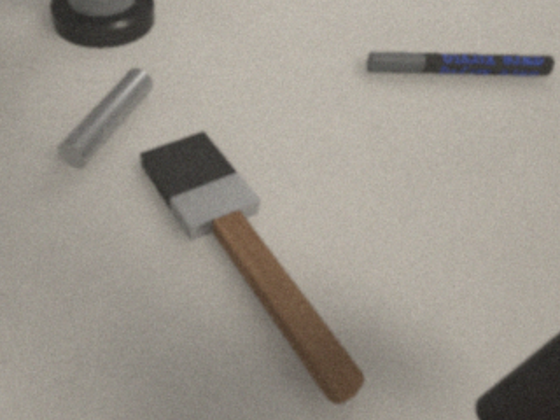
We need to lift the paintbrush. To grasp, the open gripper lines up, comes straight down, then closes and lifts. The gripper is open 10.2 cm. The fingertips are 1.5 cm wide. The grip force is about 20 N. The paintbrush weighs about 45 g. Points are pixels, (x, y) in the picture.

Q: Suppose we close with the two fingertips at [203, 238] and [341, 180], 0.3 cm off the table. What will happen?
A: A finger hits the paintbrush on the way in.
